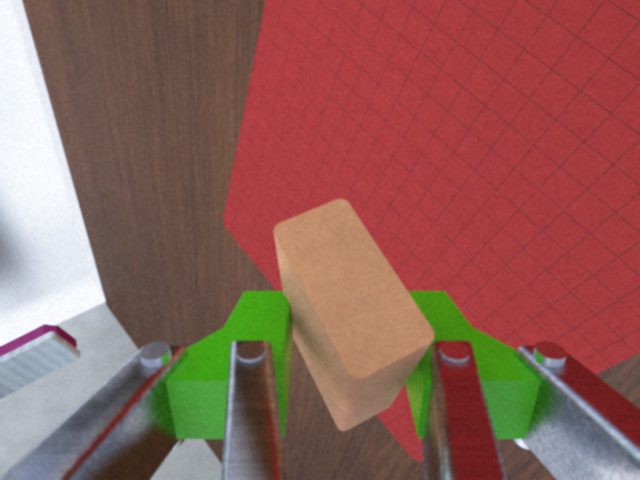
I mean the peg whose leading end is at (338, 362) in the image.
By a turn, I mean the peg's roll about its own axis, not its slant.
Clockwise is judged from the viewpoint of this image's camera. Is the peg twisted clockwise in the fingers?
no
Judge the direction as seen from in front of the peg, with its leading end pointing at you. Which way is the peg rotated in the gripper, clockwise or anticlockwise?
clockwise
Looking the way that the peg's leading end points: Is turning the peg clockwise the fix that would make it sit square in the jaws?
yes
